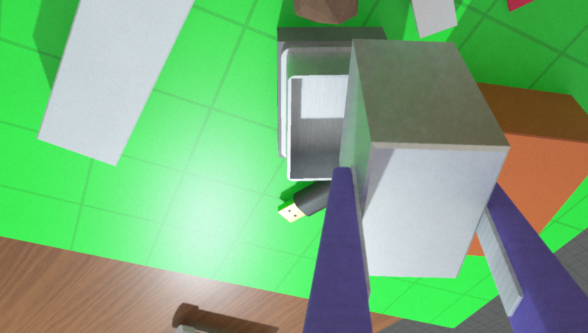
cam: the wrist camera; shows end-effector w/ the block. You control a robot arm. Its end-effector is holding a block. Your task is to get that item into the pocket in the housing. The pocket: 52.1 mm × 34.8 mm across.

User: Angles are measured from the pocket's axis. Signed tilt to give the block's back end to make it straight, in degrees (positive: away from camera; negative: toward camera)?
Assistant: +4°
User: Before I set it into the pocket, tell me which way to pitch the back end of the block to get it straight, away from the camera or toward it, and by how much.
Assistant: Away from the camera by 4°
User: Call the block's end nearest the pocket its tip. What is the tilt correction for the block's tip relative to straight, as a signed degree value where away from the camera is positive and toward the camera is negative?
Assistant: -4°
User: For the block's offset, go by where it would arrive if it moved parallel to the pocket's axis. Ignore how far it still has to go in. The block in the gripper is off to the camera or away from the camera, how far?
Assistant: To the camera, 17.1 mm.
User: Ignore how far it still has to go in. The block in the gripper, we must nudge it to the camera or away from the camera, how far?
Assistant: Away from the camera, 17.1 mm.
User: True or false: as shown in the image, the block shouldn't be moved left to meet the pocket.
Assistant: False
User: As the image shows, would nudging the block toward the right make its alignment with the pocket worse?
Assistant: Yes
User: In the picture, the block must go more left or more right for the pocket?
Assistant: More left
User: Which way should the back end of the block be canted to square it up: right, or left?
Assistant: It should be canted right.
